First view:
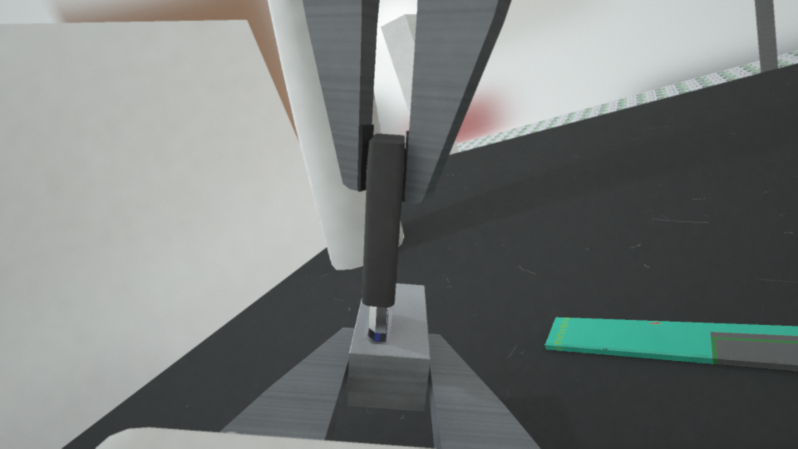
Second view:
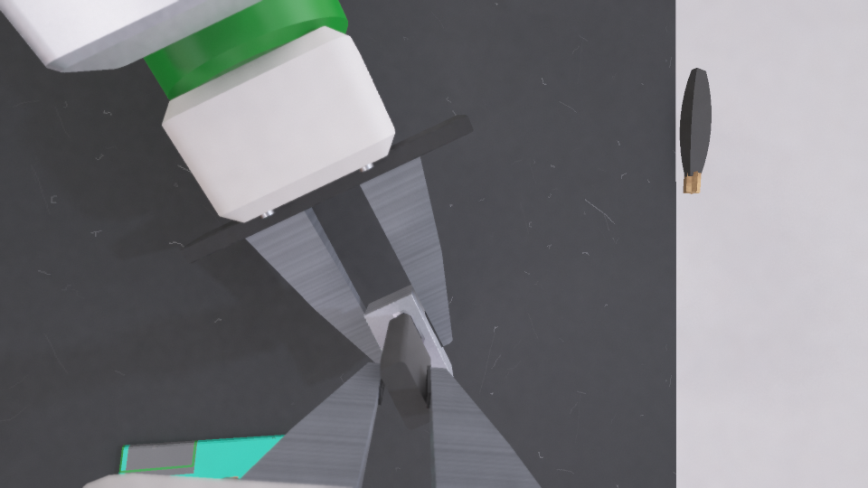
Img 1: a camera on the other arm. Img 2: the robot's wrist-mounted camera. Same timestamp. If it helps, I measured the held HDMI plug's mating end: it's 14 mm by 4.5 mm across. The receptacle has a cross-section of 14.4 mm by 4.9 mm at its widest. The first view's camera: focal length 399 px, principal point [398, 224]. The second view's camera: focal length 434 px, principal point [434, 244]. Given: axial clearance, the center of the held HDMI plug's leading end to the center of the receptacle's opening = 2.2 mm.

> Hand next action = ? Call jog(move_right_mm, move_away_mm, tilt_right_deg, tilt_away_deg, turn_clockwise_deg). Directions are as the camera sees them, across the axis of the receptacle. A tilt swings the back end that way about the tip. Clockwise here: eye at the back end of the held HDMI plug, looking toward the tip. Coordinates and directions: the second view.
jog(0.0, -0.1, 0, 0, 0)
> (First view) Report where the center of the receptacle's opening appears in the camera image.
[378, 325]
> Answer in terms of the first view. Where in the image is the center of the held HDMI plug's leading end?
[378, 318]
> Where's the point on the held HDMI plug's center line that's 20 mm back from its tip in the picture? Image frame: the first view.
[382, 249]
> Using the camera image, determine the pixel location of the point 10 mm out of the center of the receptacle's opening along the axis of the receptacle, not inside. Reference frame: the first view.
[380, 293]
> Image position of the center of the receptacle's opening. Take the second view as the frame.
[410, 330]
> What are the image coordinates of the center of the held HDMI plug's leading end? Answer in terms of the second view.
[410, 332]
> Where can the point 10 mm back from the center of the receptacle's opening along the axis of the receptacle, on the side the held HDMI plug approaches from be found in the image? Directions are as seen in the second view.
[409, 339]
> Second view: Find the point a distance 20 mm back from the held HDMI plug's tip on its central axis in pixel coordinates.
[409, 353]
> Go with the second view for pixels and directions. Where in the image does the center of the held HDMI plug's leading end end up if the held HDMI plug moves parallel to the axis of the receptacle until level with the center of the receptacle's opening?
[410, 330]
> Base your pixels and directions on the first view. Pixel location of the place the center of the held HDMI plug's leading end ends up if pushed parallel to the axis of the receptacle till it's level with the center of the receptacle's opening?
[378, 325]
